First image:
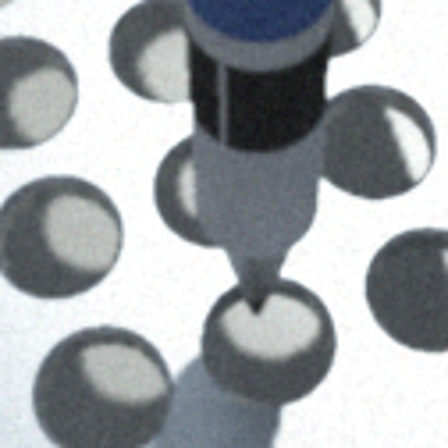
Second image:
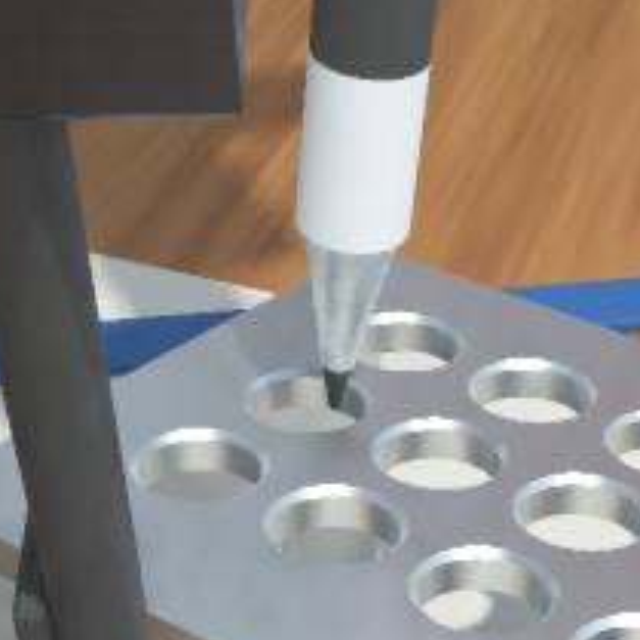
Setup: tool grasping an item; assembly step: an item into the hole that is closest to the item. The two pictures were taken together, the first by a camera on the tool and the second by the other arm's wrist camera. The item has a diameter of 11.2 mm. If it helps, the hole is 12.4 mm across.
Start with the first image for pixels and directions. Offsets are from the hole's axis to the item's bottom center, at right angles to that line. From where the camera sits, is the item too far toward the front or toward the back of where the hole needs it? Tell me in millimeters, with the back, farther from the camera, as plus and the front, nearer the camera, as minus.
+3 mm
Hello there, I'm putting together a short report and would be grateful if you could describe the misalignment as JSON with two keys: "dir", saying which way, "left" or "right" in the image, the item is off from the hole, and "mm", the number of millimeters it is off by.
{"dir": "left", "mm": 1}
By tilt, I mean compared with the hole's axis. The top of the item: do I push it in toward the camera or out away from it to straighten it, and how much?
In toward the camera, 7 degrees
